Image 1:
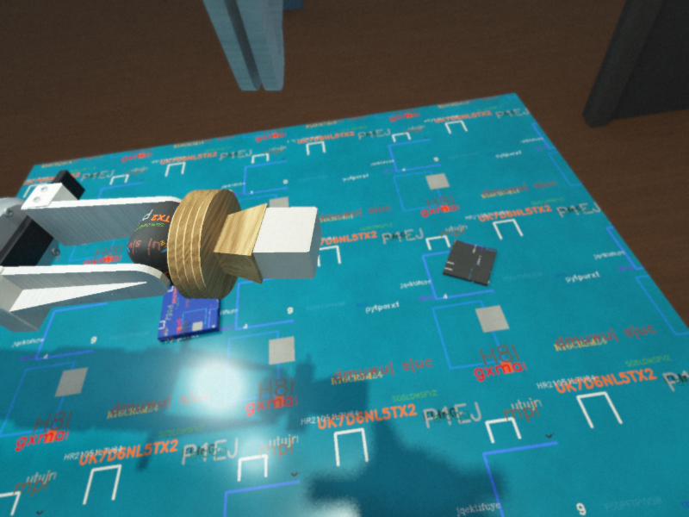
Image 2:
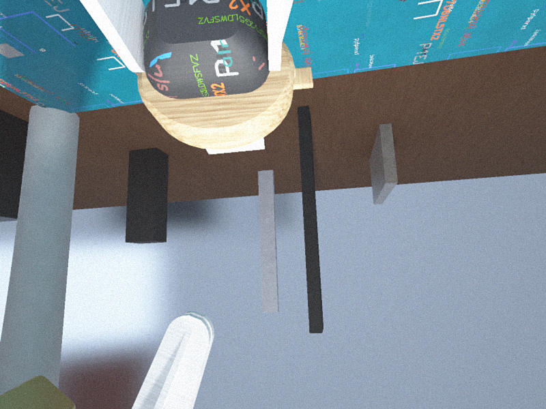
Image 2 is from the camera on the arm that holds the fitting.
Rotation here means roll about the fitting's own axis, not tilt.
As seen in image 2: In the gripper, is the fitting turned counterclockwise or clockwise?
Counterclockwise

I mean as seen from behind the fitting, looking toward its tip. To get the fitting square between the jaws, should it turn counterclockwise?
No

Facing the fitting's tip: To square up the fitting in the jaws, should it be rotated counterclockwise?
Yes
